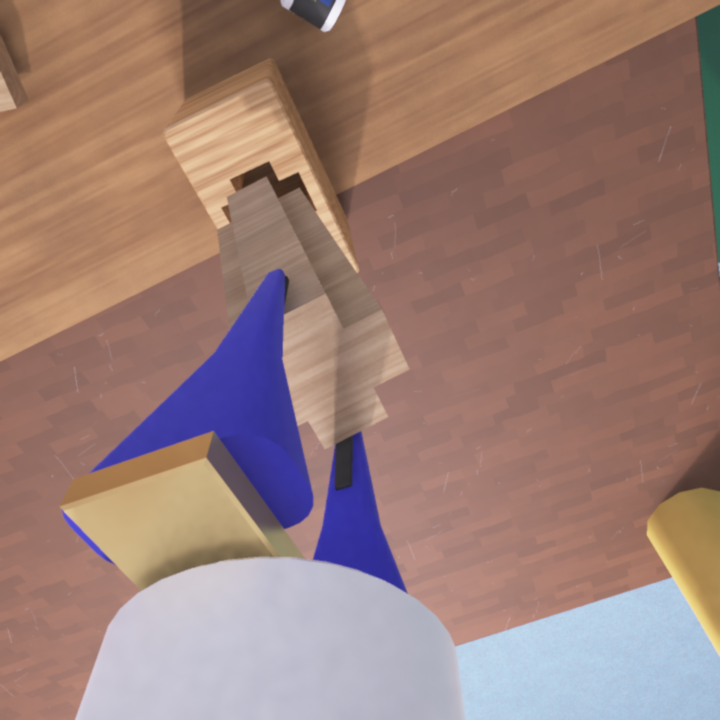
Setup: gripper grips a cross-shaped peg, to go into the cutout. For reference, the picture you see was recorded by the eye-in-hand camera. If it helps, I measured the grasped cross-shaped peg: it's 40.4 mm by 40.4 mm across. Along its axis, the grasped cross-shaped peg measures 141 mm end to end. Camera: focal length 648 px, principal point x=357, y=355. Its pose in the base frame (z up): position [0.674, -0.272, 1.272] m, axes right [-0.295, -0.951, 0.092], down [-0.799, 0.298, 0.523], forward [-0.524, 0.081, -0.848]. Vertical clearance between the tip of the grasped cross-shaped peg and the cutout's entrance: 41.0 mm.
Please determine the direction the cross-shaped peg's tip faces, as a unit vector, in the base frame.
[-0.04, 0.15, -0.99]

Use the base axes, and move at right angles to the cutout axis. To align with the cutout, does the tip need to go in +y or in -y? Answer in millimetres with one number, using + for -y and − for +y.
-2.4

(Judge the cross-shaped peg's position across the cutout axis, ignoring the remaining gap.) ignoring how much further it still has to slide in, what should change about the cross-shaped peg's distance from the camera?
make it farther

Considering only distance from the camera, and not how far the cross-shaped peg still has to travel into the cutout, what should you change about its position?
Move it farther from the camera

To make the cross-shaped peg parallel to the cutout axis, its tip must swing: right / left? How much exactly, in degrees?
right, 7°

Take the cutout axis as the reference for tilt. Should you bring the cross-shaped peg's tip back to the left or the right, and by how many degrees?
The right, 7°

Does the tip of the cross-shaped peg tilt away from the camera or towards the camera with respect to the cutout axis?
away

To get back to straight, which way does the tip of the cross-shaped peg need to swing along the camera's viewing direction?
Toward the camera

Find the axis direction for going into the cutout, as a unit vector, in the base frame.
[0.00, 0.00, -1.00]

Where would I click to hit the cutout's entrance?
x=269, y=209

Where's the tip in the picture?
x=268, y=227

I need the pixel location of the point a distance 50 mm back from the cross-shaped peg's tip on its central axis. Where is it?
x=281, y=263

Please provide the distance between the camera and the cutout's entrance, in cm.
33.6 cm

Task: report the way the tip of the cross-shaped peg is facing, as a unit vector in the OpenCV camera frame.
[-0.22, -0.44, 0.87]

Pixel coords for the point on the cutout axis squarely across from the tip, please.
x=267, y=239

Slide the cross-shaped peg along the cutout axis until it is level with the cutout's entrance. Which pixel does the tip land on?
x=270, y=198
